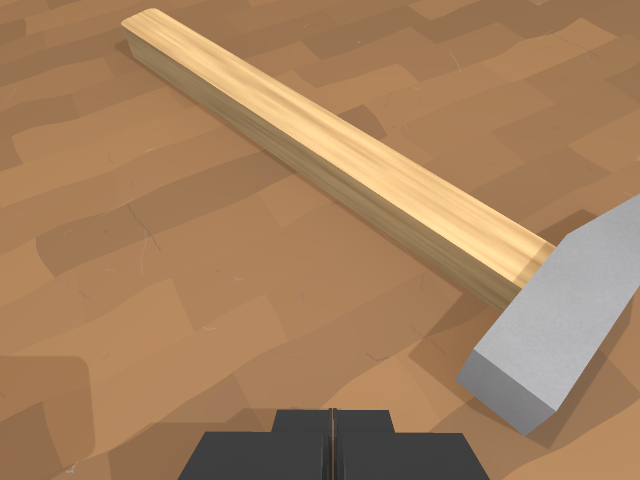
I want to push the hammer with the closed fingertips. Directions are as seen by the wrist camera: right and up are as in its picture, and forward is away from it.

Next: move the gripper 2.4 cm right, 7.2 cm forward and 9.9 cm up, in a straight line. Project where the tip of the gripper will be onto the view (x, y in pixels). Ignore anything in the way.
(389, 119)

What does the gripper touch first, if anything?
The hammer
